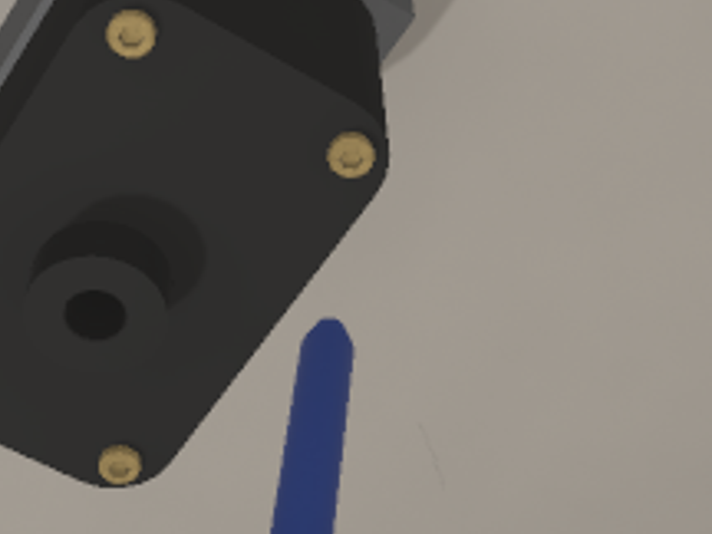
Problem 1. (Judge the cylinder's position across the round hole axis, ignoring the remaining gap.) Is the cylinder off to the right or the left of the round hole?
It's off to the right.
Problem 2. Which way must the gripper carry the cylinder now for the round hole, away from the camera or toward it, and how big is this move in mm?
Away from the camera, 16 mm.
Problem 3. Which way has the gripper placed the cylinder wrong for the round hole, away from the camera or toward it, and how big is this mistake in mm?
Toward the camera, 16 mm.
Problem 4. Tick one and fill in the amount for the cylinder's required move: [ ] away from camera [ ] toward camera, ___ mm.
Away from camera, 16 mm
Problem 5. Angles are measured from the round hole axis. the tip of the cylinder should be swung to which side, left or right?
left
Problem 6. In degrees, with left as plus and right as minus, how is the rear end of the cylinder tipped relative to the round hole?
+6°
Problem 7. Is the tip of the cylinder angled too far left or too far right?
Too far right
